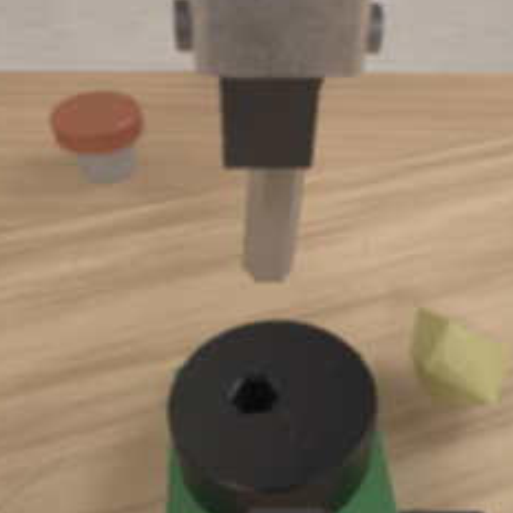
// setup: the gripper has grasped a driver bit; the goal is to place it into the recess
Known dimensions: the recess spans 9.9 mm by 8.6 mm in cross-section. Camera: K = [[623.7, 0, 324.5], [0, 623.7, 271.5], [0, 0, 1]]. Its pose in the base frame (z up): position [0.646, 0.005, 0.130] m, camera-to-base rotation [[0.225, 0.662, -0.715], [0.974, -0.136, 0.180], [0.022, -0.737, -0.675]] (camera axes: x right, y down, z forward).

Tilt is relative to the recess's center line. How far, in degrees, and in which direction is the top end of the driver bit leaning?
7° to the right

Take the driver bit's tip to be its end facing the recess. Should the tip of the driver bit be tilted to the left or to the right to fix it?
The tip should be tilted to the right.

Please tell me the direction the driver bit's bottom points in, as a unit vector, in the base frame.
[-0.02, -0.11, -0.99]

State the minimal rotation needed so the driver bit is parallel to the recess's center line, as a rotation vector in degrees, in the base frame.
[7, -1, 0]

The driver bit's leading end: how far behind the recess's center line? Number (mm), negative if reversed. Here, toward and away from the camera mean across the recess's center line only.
1.9

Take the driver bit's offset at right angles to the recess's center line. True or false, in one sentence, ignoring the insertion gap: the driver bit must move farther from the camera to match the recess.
False, it must not move farther from the camera.

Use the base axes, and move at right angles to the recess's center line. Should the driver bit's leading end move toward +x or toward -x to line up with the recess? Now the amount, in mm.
+x, 1.5 mm

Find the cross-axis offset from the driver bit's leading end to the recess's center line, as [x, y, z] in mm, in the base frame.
[1.5, -4.2, 0.0]

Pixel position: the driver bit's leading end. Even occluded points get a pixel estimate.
[267, 269]

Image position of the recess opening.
[255, 393]

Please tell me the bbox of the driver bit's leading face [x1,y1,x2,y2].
[246, 257, 287, 282]

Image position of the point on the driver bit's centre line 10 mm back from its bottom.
[271, 225]

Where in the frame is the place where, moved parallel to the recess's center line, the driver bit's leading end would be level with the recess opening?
[273, 384]
